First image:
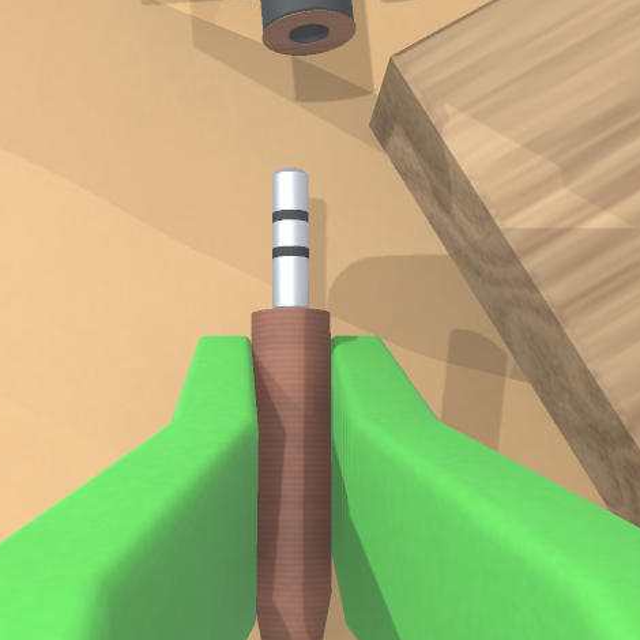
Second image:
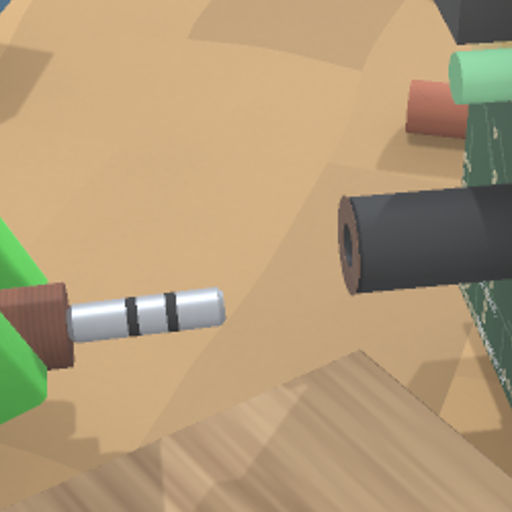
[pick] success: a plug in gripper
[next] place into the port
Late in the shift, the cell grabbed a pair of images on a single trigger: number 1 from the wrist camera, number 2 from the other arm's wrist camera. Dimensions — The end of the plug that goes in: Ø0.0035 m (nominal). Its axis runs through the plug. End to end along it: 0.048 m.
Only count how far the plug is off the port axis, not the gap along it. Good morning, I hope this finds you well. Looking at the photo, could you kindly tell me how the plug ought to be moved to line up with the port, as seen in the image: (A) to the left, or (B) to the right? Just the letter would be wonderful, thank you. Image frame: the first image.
B

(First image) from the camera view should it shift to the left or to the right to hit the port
to the right

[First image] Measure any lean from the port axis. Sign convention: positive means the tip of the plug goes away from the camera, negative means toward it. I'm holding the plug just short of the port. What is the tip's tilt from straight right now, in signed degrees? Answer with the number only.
-5

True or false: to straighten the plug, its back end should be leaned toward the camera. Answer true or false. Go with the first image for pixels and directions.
true

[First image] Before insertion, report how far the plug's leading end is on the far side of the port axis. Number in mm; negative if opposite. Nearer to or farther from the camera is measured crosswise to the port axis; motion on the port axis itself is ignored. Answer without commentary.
6.7

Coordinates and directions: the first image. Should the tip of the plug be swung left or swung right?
It should be swung left.

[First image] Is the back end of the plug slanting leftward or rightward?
It slants leftward.
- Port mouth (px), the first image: [308, 33]
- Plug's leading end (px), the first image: [290, 170]
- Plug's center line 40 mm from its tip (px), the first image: [291, 584]
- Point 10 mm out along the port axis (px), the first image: [318, 136]
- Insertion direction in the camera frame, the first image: [-0.08, -0.99, 0.15]
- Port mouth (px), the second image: [348, 245]
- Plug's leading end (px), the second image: [224, 305]
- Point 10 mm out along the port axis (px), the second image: [234, 256]
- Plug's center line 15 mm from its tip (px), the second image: [57, 326]
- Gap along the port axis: 10.6 mm
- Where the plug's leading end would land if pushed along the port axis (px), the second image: [340, 294]
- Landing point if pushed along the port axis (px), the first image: [281, 68]
